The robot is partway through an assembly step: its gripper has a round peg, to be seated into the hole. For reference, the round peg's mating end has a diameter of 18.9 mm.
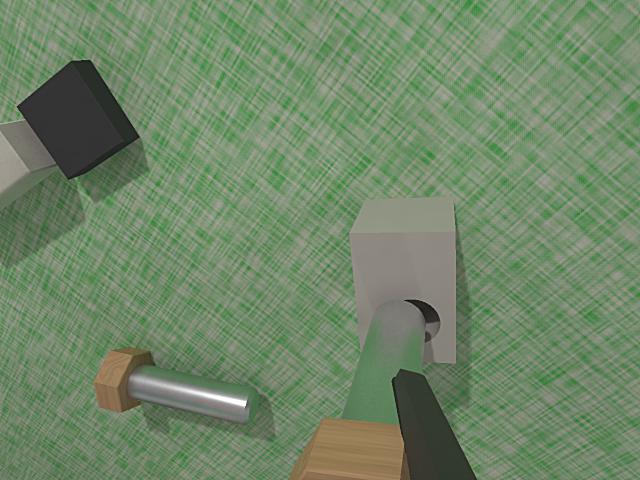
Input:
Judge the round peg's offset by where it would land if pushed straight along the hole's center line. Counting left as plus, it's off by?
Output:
5.1 mm
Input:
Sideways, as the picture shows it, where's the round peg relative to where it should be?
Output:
Too far left
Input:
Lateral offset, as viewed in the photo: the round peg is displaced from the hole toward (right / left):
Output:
Left
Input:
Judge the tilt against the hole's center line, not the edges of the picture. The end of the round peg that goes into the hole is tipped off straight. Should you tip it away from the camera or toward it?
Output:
toward
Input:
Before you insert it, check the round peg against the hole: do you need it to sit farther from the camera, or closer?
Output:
Farther
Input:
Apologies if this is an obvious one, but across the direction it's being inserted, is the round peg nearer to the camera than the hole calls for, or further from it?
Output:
nearer
